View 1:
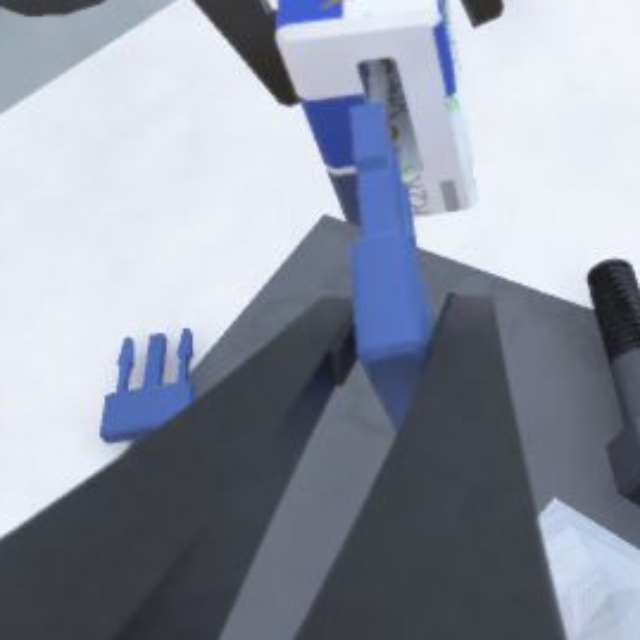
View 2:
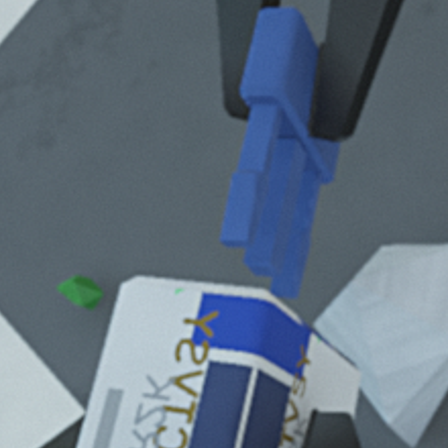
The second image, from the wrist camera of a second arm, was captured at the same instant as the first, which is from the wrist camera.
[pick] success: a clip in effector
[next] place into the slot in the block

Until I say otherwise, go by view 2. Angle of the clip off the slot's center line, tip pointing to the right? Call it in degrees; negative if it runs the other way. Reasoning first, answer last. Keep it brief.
Tip at (261, 271)
30 mm back along its center line: (295, 115)
If it were straight, that would be at (298, 108)
The difference has a component of 1.4 px to the left
At about 5.84 px/mm, that's 1.4 / 5.84 = 0.2 mm
Its back end leans asin(0.2 / 30) = 0° that way
Final answer: 0
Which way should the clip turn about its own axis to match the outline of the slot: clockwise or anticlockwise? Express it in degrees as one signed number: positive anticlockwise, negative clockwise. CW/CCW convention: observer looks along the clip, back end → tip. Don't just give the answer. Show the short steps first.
Across its tip, its midline runs from (248, 270) to (274, 272)
Matched to the slot, that would run from (248, 270) to (274, 272)
So it's rolled about 0°
Final answer: 0
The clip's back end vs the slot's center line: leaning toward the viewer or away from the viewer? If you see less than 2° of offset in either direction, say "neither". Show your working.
Tip at (261, 271)
30 mm back along its center line: (295, 115)
If it were straight, that would be at (298, 108)
The difference has a component of 6.6 px away from the viewer
At about 2.65 px/mm, that's 6.6 / 2.65 = 2.5 mm
Its back end leans asin(2.5 / 30) = 5° that way, so its tip points toward the viewer
Final answer: Away
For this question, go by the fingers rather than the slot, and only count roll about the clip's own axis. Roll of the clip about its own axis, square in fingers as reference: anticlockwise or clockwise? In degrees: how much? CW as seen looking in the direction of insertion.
1° clockwise
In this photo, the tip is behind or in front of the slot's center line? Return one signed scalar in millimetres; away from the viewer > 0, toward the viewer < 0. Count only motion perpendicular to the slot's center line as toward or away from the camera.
-2.1
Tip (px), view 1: (381, 153)
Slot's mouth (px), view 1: (392, 120)
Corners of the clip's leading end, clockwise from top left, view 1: (349, 107), (382, 101), (410, 193), (381, 198)
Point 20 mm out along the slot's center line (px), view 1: (397, 218)
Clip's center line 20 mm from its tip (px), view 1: (394, 262)
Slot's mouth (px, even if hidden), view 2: (245, 319)
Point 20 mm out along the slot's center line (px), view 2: (271, 207)
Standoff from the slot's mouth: 8.0 mm
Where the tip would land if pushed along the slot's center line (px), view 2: (251, 318)
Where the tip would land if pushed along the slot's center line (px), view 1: (380, 115)
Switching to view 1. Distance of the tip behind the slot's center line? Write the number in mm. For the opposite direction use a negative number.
-1.2
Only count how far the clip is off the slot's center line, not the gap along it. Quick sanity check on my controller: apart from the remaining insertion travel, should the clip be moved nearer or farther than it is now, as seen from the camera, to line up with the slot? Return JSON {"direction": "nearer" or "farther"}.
{"direction": "farther"}
